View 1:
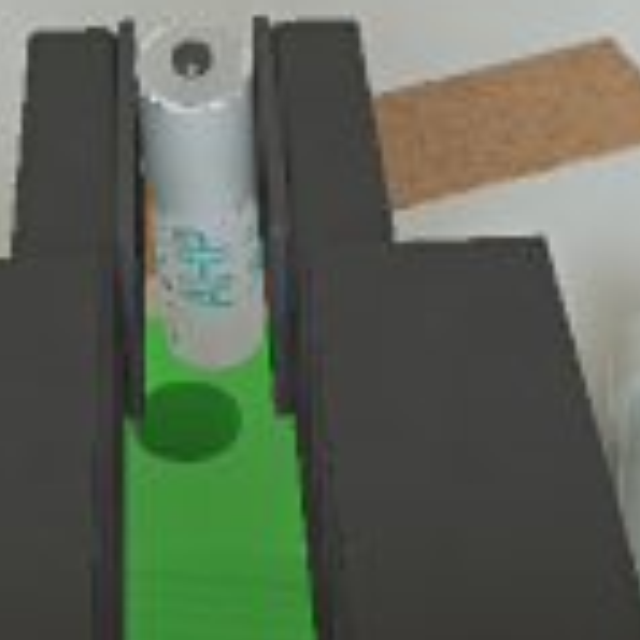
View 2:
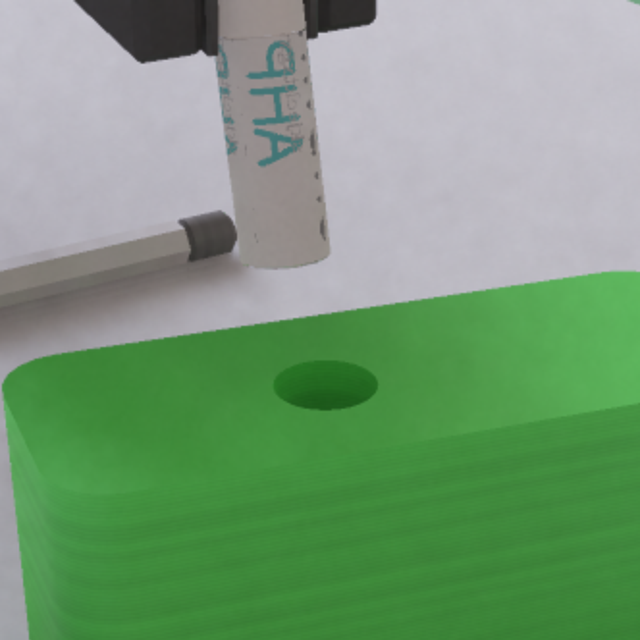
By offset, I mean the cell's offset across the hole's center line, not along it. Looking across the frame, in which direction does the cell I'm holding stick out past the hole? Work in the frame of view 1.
To the right.
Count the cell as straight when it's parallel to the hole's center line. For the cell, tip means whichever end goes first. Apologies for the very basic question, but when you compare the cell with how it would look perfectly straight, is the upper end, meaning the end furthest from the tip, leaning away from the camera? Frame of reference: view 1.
No
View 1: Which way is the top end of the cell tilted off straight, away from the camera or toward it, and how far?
Toward the camera, 14 degrees
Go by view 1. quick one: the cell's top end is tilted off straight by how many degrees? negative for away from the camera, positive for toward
+14°
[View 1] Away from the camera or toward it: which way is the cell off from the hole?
toward
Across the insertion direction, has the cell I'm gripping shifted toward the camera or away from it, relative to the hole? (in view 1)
It has shifted toward the camera.
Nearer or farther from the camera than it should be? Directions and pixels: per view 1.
nearer
